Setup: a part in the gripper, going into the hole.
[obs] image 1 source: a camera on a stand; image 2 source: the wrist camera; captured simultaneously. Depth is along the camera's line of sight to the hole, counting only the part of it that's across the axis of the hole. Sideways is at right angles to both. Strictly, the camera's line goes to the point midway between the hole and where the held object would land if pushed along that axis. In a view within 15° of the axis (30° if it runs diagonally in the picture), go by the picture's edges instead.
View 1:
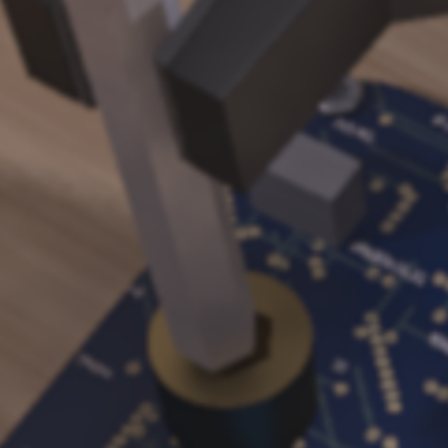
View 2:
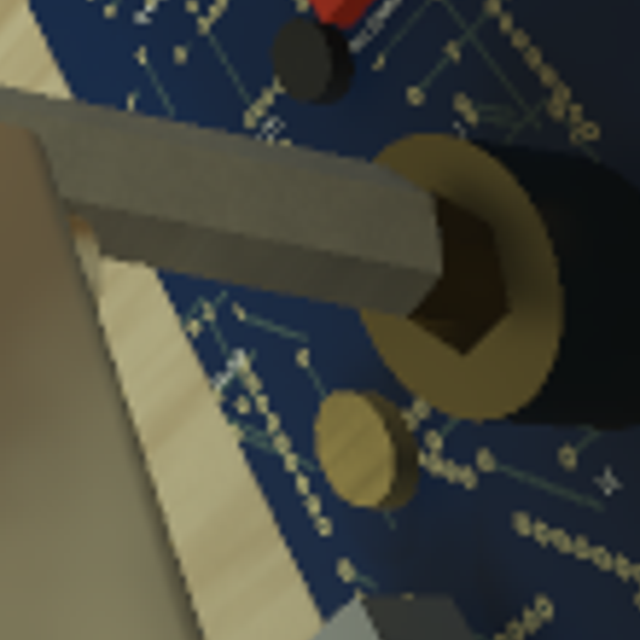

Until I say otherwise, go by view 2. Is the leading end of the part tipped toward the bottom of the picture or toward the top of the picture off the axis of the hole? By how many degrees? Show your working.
Leading end at (404, 241)
20 mm back along its center line: (116, 183)
If it were straight, that would be at (150, 212)
The difference has a component of 26.1 px toward the top of the picture
At about 18.27 px/mm, that's 26.1 / 18.27 = 1.4 mm
Its back end leans asin(1.4 / 20) = 4° that way, so its leading end points toward the bottom of the picture
Final answer: Down, 4°
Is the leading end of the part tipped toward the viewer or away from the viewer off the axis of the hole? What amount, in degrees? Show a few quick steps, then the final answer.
Leading end at (404, 241)
20 mm back along its center line: (116, 183)
If it were straight, that would be at (150, 212)
The difference has a component of 38.2 px away from the viewer
At about 11.16 px/mm, that's 38.2 / 11.16 = 3.4 mm
Its back end leans asin(3.4 / 20) = 10° that way, so its leading end points toward the viewer
Final answer: Toward, 10°
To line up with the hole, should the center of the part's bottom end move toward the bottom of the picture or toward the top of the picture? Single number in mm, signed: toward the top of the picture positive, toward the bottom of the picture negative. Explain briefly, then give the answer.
Leading end at (404, 241), hole at (447, 271)
Gap along the axis ≈ 2.6 mm
Pushed straight in, it lands at (435, 245)
Its miss has a component of 25.3 px toward the top of the picture
Scale that way ≈ 17.75 px/mm
Offset = 25.3 / 17.75 = 1.4 mm
Final answer: -1.4
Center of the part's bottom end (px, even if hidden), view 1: (215, 332)
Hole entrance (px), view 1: (230, 337)
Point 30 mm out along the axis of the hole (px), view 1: (199, 150)
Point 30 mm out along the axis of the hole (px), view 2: (56, 228)
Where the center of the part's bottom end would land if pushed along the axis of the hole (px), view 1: (218, 347)
